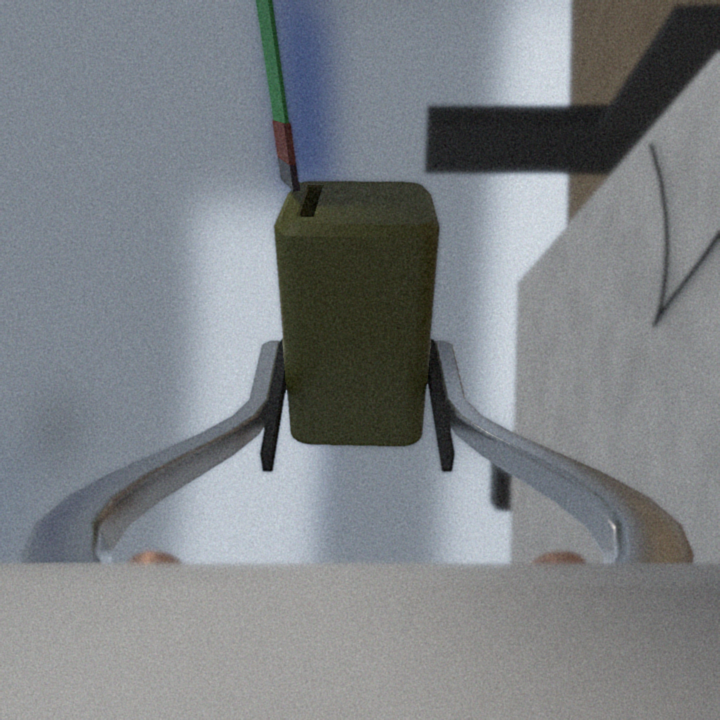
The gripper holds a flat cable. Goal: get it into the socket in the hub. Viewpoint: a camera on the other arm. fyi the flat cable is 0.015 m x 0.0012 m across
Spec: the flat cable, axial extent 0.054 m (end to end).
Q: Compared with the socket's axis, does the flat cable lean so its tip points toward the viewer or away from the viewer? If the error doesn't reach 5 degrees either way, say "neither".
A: toward

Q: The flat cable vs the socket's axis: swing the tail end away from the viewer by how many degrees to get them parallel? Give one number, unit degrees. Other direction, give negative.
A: -7

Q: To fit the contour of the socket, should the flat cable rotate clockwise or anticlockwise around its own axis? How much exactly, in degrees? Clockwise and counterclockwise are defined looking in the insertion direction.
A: 17 degrees clockwise

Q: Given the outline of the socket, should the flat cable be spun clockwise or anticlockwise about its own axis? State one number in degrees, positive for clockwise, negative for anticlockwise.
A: 17

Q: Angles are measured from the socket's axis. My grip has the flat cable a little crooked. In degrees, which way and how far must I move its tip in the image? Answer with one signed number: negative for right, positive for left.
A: 5°

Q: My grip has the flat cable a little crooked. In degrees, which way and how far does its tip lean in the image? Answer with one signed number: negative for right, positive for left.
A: -5°

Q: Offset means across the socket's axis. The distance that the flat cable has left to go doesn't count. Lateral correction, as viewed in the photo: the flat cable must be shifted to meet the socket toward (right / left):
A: Right

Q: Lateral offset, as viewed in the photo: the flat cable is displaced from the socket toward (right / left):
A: Left

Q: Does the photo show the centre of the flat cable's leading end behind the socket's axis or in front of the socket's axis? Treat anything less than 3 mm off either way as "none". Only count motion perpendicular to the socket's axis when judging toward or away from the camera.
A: behind
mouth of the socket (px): (311, 199)
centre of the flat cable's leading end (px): (289, 184)
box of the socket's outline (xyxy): [298, 185, 322, 216]
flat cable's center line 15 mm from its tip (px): (275, 87)
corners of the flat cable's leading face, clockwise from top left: (280, 179), (286, 178), (300, 190), (293, 191)
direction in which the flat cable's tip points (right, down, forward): [0.09, 0.89, 0.44]
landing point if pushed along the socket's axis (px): (290, 192)
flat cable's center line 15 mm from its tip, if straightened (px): (283, 87)
